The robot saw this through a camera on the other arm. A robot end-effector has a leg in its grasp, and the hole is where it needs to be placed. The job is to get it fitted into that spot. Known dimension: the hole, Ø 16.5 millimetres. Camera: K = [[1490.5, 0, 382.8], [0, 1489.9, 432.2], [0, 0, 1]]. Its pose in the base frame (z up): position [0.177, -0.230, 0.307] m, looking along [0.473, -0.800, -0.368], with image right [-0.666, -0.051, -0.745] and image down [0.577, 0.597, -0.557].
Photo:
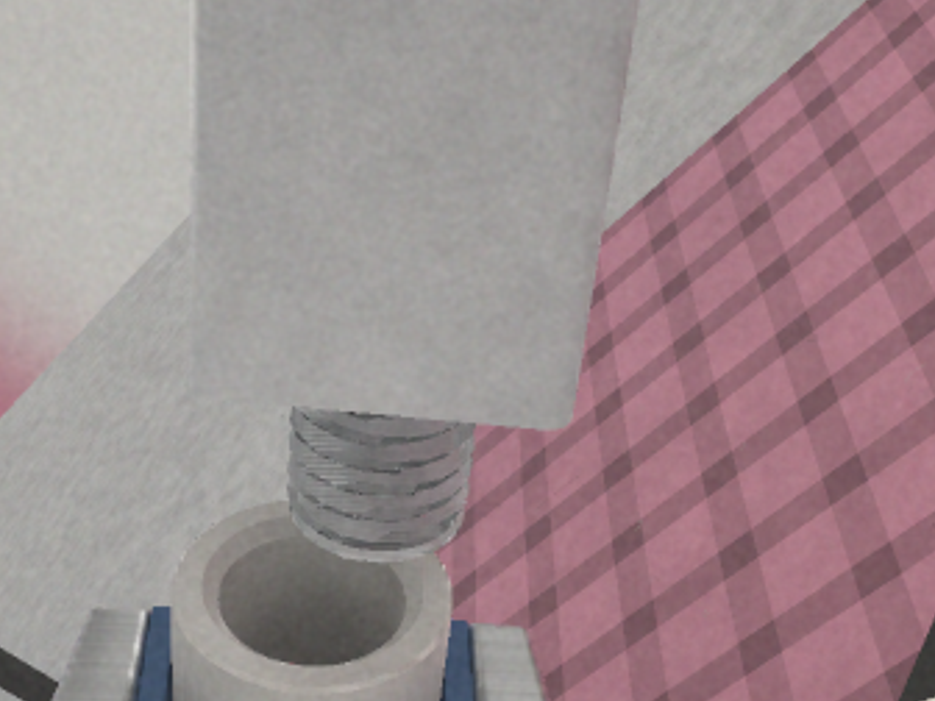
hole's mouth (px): (313, 586)
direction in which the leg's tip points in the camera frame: [-0.07, 0.82, 0.57]
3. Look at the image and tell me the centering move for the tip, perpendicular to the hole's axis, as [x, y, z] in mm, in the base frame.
[3.0, 5.9, 3.8]
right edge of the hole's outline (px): (407, 592)
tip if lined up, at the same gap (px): (315, 549)
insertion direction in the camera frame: [-0.07, 0.80, 0.60]
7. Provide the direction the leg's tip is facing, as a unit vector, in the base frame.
[0.79, 0.04, -0.62]
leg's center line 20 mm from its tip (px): (391, 313)
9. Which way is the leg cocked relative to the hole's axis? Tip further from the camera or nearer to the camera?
nearer
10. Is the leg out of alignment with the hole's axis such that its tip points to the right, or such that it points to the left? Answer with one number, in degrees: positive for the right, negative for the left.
0
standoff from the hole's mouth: 4 mm
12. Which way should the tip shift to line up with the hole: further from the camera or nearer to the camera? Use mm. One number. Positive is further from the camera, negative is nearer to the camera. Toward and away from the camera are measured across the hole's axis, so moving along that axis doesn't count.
-6
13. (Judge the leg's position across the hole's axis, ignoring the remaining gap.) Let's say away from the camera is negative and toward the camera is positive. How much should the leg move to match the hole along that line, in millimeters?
+6 mm
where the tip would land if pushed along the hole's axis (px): (372, 546)
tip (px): (375, 510)
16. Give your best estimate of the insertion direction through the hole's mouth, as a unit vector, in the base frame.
[0.79, 0.00, -0.61]
